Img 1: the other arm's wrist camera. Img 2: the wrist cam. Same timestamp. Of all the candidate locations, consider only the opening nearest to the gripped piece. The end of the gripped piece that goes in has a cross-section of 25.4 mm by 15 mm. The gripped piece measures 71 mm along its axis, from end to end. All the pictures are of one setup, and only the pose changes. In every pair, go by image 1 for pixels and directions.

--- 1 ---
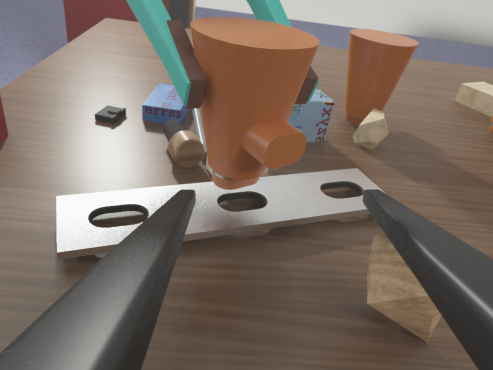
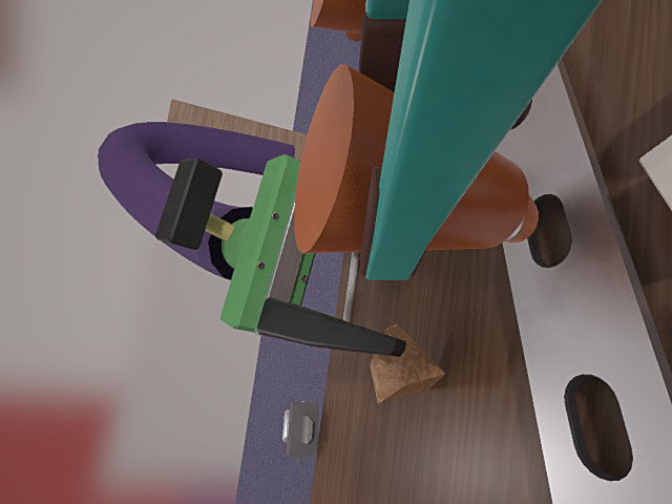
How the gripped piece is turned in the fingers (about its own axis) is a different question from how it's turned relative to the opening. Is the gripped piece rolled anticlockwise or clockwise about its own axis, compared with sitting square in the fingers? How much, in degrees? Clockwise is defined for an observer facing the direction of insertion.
anticlockwise, 10 deg
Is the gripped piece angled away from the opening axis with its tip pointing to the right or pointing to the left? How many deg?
0 deg
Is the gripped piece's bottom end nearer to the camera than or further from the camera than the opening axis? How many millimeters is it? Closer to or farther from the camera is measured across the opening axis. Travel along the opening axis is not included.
nearer, 1.4 mm
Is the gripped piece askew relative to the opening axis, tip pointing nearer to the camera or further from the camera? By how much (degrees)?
0 deg
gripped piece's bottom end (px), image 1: (236, 179)
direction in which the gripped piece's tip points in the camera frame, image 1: [-0.13, 0.84, 0.53]

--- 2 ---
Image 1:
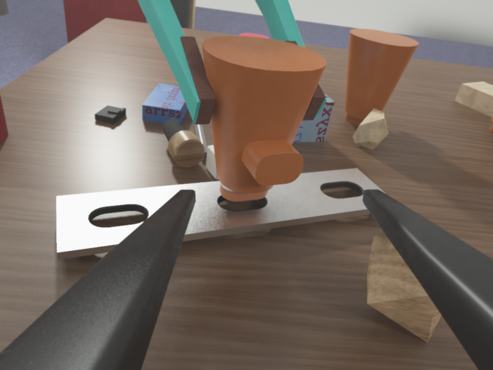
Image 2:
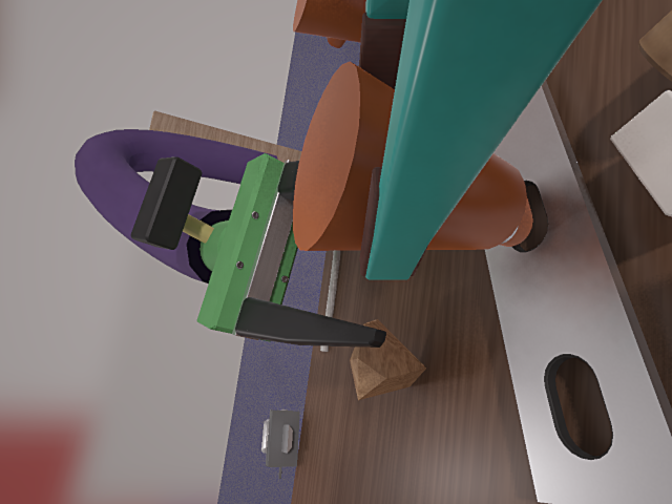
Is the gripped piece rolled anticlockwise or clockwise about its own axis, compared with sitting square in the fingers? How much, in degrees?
0 deg
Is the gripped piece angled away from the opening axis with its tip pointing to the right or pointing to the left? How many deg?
0 deg
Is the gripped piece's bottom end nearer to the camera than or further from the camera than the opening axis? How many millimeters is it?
0.0 mm
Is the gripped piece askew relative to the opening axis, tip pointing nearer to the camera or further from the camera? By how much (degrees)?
0 deg
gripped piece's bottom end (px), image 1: (243, 192)
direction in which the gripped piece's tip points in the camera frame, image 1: [-0.13, 0.84, 0.53]

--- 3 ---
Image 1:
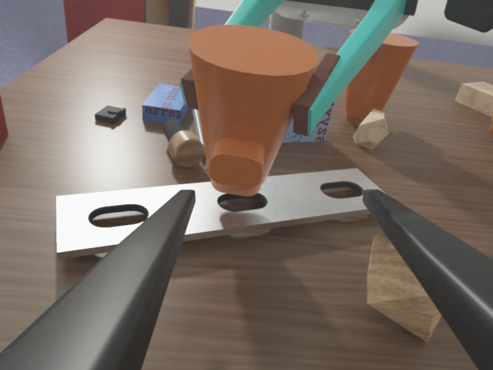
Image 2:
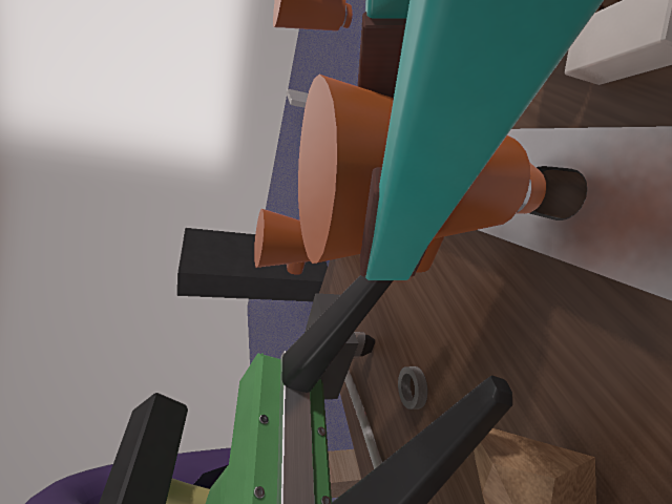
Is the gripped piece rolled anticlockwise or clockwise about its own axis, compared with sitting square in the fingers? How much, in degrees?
anticlockwise, 22 deg
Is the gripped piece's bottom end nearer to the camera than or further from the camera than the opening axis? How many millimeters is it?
nearer, 0.3 mm
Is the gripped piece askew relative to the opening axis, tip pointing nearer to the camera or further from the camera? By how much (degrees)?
further, 7 deg
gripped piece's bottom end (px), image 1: (235, 185)
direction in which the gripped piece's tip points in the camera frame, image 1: [-0.12, 0.77, 0.63]
